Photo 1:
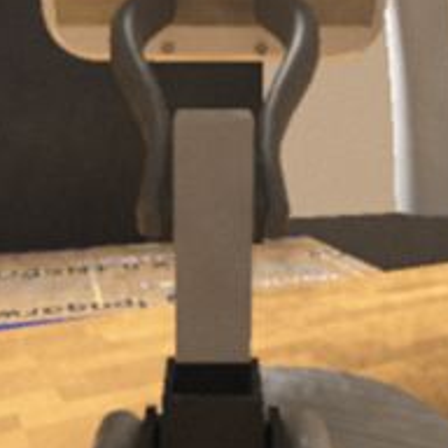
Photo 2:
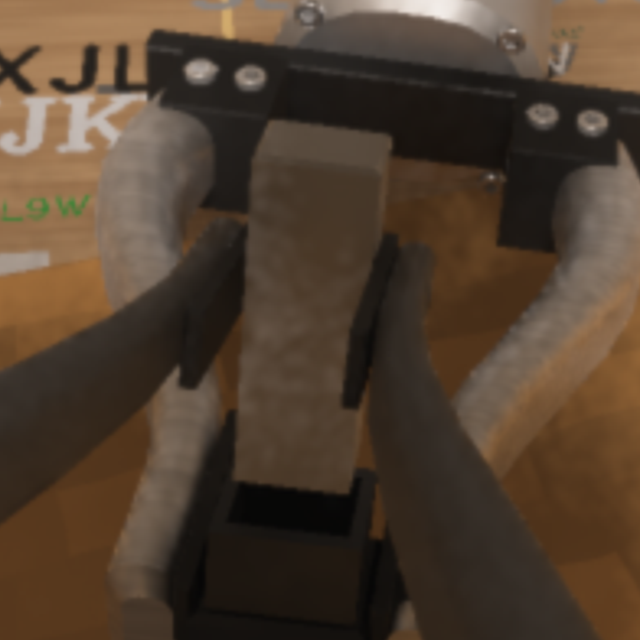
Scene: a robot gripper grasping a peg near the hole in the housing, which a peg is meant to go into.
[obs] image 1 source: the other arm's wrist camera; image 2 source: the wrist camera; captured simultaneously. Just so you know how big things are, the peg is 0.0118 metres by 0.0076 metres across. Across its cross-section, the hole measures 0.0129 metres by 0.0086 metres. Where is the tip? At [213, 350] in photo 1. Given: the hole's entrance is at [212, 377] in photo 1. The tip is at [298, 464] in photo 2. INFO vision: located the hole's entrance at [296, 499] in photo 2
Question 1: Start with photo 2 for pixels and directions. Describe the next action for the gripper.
It's lined up and straight, so push it straight in.
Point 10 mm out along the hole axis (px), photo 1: [213, 320]
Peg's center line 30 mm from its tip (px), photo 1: [213, 170]
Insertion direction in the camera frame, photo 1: [-0.01, 0.99, 0.13]
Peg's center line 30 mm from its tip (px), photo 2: [317, 225]
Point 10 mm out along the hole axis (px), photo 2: [301, 426]
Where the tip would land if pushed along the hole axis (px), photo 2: [295, 499]
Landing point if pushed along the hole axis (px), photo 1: [213, 377]
